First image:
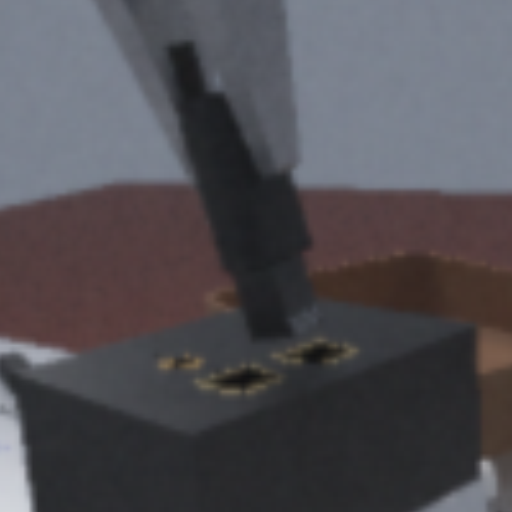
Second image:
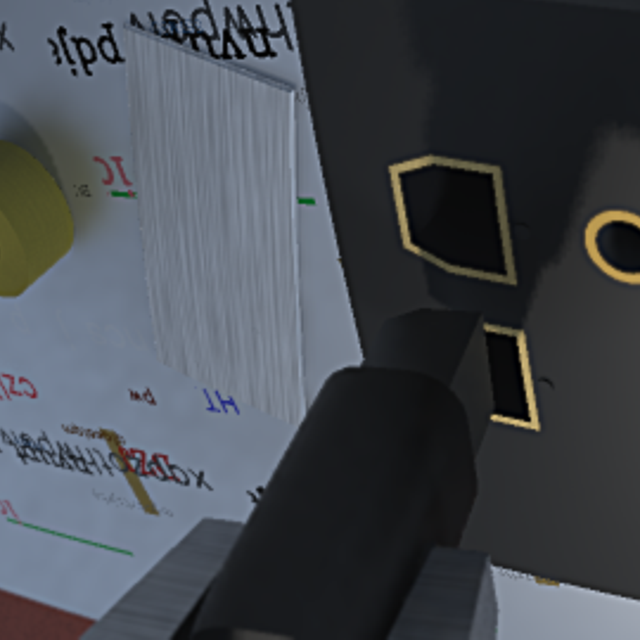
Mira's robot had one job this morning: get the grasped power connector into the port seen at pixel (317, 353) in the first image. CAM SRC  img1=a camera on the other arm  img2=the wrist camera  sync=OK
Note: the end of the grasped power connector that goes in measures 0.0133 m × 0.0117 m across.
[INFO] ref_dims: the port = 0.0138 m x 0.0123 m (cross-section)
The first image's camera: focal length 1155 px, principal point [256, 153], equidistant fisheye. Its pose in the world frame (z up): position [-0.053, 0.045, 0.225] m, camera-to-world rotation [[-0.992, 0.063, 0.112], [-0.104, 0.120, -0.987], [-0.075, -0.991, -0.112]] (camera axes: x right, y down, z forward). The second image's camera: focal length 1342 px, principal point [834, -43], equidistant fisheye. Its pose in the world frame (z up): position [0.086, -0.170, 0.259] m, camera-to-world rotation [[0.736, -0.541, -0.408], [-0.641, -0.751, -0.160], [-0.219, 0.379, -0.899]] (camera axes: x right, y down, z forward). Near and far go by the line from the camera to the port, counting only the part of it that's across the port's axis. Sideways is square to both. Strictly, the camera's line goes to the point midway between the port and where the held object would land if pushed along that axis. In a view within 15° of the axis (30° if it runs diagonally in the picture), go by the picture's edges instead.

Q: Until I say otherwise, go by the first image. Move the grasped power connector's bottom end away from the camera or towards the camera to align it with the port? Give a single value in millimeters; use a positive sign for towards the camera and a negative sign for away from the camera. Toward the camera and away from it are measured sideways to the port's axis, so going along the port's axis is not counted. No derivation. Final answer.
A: -6
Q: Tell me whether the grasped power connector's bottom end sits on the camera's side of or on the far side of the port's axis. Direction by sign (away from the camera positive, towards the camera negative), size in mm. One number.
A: -6
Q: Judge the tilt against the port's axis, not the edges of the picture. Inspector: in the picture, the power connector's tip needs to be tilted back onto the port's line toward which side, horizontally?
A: Left
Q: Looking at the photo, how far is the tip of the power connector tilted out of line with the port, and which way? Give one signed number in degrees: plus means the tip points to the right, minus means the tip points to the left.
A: 13°
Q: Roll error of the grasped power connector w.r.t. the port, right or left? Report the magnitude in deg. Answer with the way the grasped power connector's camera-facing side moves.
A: 0°
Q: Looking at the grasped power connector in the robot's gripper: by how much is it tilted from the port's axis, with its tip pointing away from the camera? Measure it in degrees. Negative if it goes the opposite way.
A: -5
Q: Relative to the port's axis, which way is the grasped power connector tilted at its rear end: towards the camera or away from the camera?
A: Away
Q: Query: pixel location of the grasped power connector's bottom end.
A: [290, 330]
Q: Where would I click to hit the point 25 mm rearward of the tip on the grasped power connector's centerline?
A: [257, 221]
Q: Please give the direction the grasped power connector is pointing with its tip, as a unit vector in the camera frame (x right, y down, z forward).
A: [0.29, 0.96, 0.02]
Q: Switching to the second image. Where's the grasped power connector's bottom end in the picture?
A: [439, 356]
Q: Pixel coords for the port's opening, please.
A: [478, 370]
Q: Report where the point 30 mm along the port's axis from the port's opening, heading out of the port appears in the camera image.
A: [362, 540]
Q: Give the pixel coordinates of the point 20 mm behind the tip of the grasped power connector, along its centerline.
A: [390, 463]
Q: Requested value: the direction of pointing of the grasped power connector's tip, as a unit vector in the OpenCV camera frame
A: [0.01, -0.30, 0.96]
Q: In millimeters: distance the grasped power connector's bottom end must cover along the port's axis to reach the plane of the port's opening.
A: 7 mm
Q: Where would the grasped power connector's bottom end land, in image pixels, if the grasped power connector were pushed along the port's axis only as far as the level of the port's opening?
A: [467, 318]
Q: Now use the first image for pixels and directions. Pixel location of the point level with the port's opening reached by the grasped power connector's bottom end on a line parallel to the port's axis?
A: [293, 362]
